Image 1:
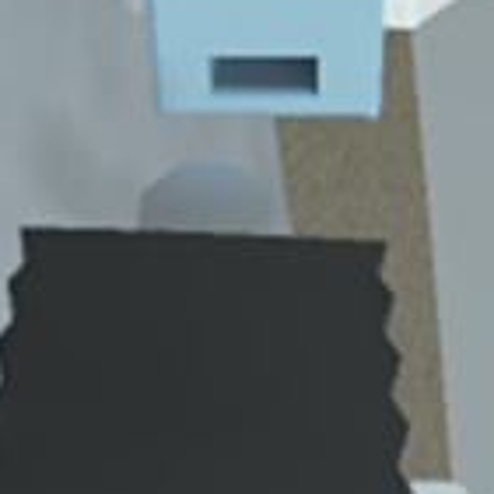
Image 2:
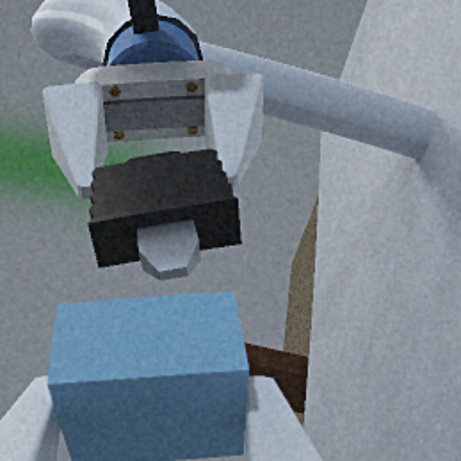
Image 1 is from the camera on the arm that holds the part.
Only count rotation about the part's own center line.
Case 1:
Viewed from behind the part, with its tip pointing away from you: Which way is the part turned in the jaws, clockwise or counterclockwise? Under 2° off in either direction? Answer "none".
clockwise

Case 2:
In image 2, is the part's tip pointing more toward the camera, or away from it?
toward

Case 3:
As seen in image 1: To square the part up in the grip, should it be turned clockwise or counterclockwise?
counterclockwise
